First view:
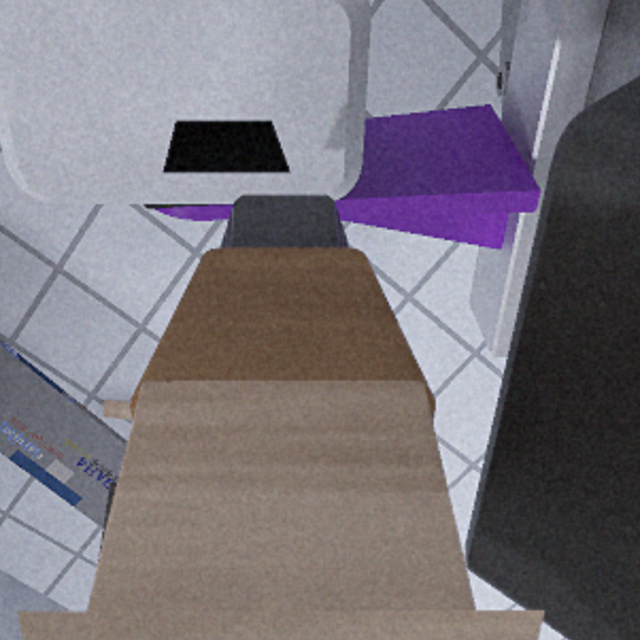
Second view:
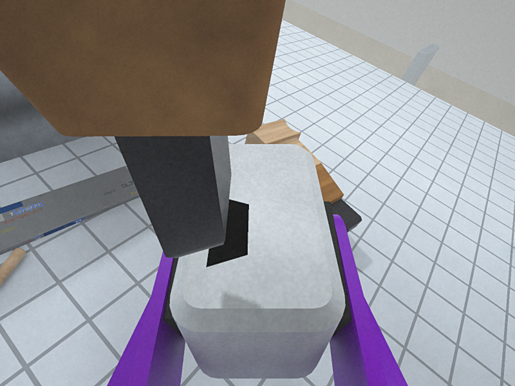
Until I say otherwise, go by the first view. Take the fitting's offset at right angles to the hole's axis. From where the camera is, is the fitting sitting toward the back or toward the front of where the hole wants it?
back

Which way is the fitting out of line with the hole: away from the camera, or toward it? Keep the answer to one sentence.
It is out of line away from the camera.

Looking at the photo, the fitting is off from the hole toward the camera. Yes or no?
No

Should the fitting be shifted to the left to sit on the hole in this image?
Yes

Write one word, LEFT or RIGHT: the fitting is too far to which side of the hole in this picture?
RIGHT
